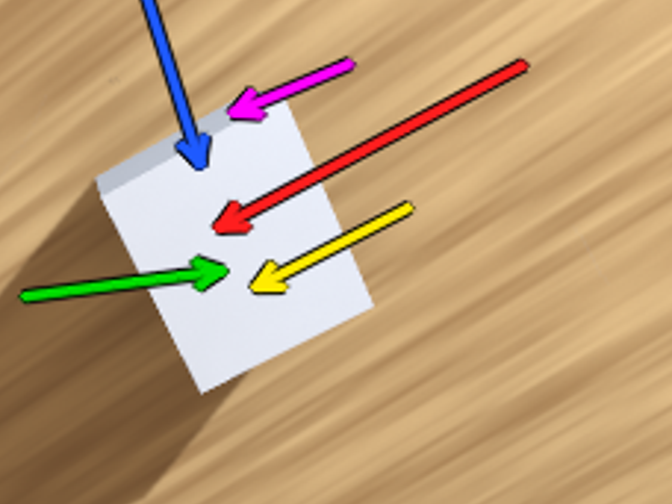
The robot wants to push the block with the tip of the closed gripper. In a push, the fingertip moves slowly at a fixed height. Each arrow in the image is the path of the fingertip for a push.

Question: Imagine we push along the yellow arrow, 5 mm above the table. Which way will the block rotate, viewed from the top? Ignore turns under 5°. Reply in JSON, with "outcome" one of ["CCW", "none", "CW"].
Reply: {"outcome": "CW"}
